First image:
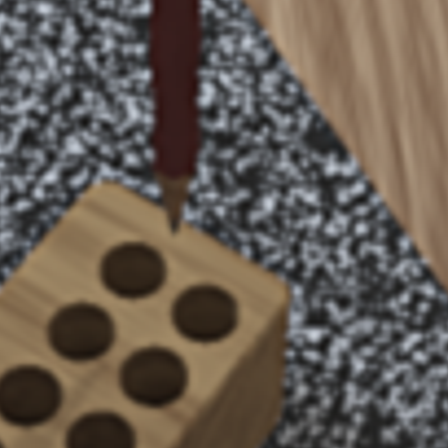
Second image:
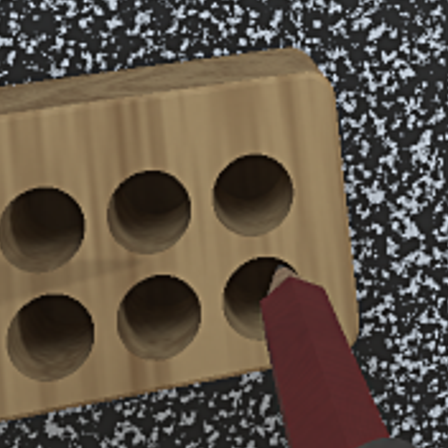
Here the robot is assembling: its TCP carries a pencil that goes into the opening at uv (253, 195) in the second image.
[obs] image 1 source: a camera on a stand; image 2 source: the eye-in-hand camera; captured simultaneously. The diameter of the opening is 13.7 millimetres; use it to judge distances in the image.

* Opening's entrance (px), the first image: [133, 270]
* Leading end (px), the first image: [174, 232]
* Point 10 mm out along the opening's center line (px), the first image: [133, 242]
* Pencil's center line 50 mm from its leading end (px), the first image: [175, 63]
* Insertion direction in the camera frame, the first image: [-0.01, 0.62, 0.78]
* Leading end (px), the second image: [280, 267]
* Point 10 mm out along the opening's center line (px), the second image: [255, 209]
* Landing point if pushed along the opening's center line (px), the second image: [274, 238]
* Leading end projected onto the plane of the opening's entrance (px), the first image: [173, 279]

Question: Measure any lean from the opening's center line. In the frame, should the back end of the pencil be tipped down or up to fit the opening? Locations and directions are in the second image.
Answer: down

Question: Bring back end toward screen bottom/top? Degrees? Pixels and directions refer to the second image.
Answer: Toward screen bottom, 1.6°

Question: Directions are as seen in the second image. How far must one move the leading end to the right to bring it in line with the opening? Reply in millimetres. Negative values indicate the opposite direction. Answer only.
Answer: -3.7

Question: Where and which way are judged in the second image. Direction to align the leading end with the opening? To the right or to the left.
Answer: Left

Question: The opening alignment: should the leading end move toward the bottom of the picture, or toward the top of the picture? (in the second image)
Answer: Up

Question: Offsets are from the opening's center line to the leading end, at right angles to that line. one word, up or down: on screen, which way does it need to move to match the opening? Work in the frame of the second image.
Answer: up

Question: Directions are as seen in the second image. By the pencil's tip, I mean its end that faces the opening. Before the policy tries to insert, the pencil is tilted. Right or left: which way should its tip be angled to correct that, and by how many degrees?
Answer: Right, 1.6 degrees

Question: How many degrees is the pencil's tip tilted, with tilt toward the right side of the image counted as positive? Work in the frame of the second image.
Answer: -1.6°

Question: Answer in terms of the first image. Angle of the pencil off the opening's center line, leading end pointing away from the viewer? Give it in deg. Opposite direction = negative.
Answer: -2.3

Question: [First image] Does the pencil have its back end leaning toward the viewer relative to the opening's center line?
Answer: No
